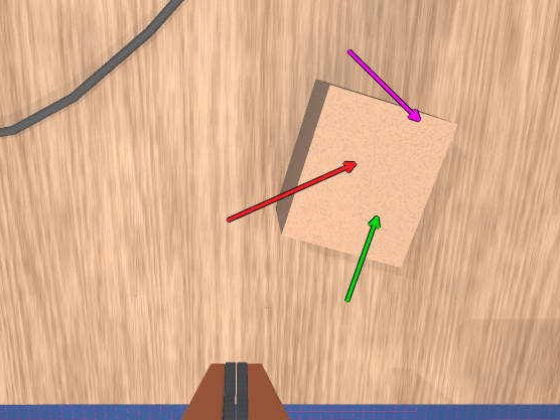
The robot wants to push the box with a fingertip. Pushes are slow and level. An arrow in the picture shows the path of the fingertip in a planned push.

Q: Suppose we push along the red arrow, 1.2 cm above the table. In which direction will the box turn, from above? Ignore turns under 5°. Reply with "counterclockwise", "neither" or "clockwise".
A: counterclockwise
